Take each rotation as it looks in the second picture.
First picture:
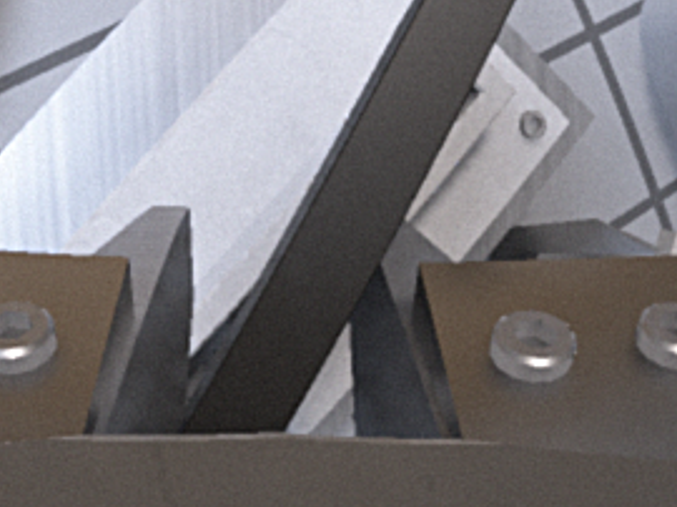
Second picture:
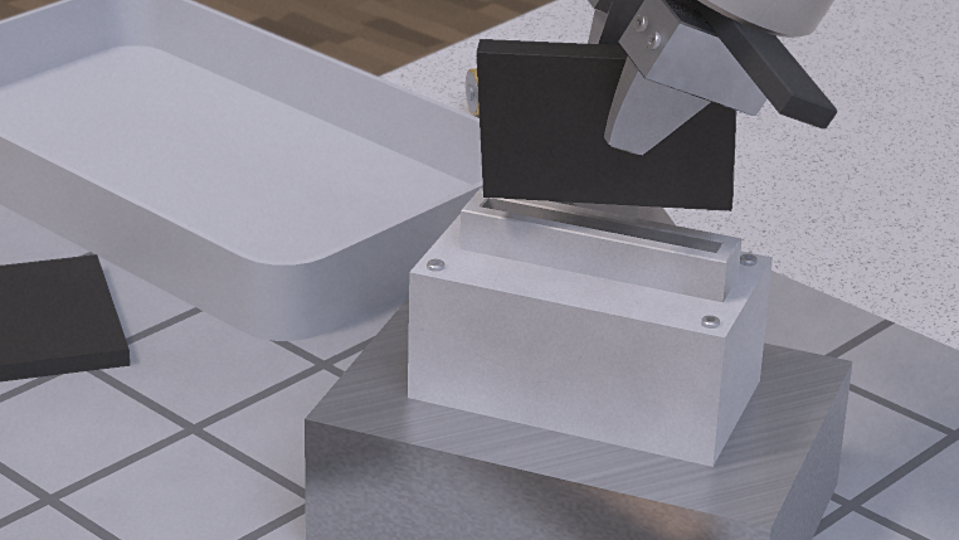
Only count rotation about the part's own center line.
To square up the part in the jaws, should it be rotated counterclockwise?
Yes
